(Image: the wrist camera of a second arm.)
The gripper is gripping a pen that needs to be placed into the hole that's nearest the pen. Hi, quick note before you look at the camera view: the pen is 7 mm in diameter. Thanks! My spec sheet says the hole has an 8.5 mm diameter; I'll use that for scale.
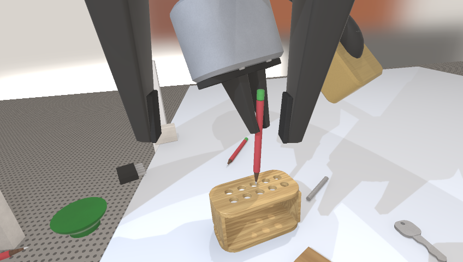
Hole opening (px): (253, 184)
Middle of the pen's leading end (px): (255, 184)
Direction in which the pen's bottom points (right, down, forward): [-0.01, 0.94, 0.34]
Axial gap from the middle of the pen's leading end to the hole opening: 1.0 mm
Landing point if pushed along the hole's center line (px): (255, 185)

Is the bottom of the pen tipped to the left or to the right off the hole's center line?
Left

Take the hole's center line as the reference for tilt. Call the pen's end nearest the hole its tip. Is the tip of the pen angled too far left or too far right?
Too far left

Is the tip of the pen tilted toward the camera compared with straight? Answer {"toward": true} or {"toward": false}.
{"toward": true}

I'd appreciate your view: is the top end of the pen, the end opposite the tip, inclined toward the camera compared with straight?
No
